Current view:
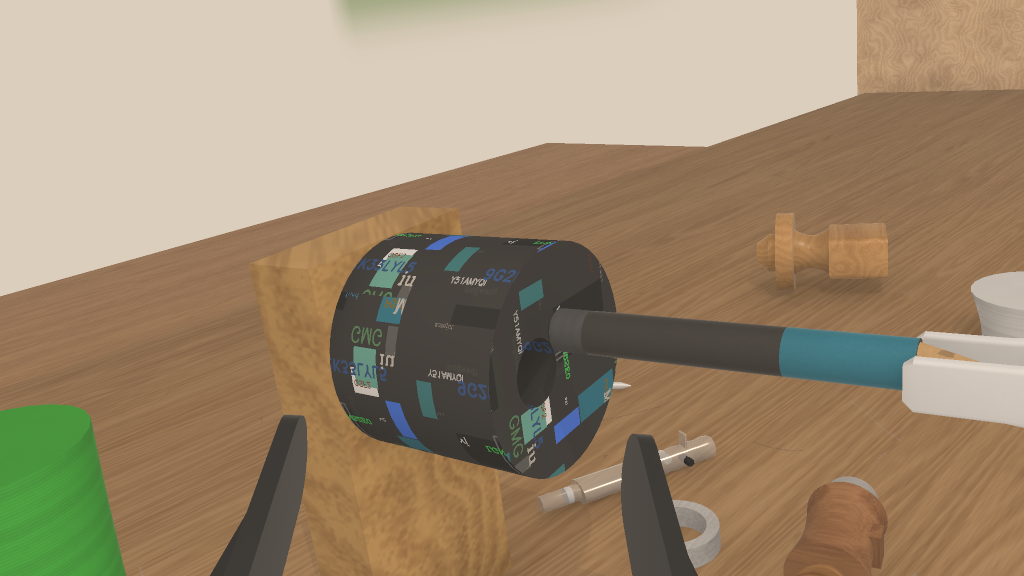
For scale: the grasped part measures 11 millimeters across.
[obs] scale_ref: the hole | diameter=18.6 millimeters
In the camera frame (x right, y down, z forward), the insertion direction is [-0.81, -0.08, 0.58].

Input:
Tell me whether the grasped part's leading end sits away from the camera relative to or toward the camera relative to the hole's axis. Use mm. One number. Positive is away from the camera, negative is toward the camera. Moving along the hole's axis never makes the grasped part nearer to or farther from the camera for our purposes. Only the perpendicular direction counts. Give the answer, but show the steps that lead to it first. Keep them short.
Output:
Leading end at (556, 329), hole at (537, 372)
Gap along the axis ≈ 7.1 mm
Pushed straight in, it lands at (533, 326)
Its miss has a component of 10.3 px toward the camera
Scale that way ≈ 2.1 px/mm
Offset = 10.3 / 2.1 = 4.9 mm
Final answer: -4.9

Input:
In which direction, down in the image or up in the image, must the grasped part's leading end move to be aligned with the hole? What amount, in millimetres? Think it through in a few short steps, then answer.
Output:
Leading end at (556, 329), hole at (537, 372)
Gap along the axis ≈ 7.1 mm
Pushed straight in, it lands at (533, 326)
Its miss has a component of 45.2 px up in the image
Scale that way ≈ 3.84 px/mm
Offset = 45.2 / 3.84 = 11.8 mm
Final answer: 11.8 mm down

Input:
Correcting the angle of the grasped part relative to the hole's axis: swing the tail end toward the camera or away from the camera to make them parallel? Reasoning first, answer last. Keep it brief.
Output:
Leading end at (556, 329)
50 mm back along its center line: (751, 348)
If it were straight, that would be at (747, 352)
The difference has a component of 3.5 px away from the camera
At about 1.58 px/mm, that's 3.5 / 1.58 = 2.2 mm
Its tail end leans asin(2.2 / 50) = 3° that way, so its leading end points toward the camera
Final answer: Toward
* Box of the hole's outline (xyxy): [517, 337, 556, 407]
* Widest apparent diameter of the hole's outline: 71 px
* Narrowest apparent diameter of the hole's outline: 38 px
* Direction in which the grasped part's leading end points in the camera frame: [-0.84, -0.06, 0.54]
